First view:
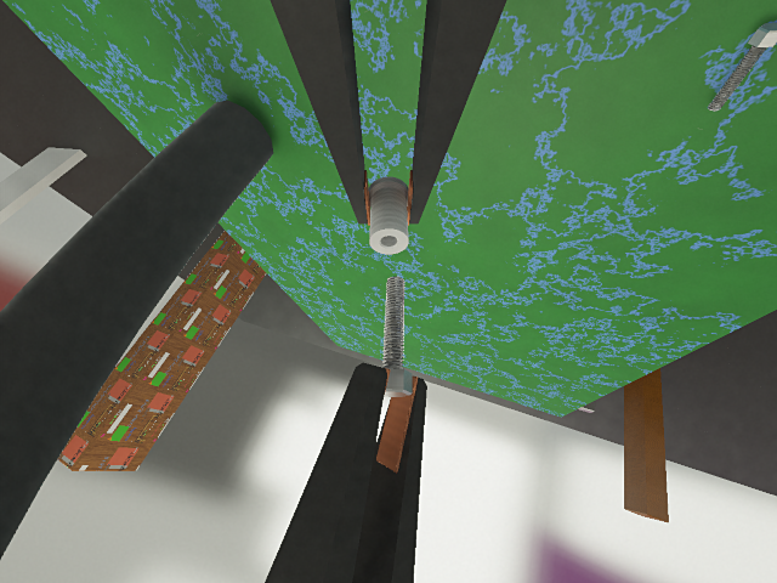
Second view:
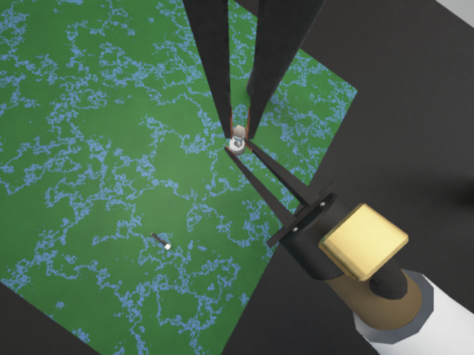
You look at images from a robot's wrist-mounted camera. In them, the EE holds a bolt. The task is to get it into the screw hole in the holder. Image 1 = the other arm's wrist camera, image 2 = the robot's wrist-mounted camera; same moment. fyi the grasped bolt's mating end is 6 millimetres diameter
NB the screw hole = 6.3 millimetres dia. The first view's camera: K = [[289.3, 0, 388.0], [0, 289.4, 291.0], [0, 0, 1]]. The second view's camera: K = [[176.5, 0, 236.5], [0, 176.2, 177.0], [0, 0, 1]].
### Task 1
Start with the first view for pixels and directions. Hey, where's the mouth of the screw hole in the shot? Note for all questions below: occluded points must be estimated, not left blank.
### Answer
(389, 242)
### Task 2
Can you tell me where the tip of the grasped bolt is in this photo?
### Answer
(395, 280)
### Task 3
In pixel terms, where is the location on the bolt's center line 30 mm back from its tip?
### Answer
(392, 373)
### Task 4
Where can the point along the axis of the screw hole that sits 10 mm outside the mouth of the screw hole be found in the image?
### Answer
(389, 263)
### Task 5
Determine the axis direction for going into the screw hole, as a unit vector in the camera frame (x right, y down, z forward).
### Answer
[-0.01, -0.86, 0.50]
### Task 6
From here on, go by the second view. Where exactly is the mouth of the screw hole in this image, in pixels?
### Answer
(236, 143)
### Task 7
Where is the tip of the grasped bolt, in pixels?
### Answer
(239, 144)
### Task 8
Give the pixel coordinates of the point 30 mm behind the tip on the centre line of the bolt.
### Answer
(239, 134)
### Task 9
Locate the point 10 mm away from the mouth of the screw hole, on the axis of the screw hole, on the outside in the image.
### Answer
(236, 141)
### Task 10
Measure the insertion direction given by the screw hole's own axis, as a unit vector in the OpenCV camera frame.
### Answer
[0.02, 0.01, 1.00]
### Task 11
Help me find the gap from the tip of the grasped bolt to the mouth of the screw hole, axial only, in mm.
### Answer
21 mm
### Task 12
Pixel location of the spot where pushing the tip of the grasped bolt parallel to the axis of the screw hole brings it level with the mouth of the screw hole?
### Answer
(239, 148)
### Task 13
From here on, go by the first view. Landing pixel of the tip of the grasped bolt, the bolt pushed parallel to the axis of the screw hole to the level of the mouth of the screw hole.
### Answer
(394, 232)
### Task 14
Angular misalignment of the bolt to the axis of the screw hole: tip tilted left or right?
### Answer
Right
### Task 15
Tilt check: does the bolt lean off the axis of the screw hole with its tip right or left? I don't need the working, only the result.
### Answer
Right
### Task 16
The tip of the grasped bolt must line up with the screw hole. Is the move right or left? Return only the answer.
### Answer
Left
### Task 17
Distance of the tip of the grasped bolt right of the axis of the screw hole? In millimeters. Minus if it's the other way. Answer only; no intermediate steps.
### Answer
2
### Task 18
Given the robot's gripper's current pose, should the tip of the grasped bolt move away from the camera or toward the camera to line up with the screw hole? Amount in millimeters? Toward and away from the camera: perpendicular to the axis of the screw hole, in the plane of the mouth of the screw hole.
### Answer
Away, 5 mm
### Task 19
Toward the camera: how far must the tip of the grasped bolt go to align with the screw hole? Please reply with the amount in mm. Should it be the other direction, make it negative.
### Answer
-5
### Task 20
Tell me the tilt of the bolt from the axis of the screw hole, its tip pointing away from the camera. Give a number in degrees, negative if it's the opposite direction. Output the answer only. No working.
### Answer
-1
